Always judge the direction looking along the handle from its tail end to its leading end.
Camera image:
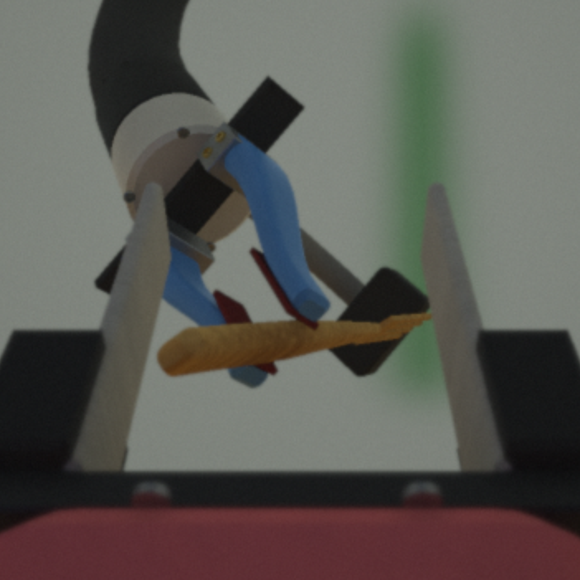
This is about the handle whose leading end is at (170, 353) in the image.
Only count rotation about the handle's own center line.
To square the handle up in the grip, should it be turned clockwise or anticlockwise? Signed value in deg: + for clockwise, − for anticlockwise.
18
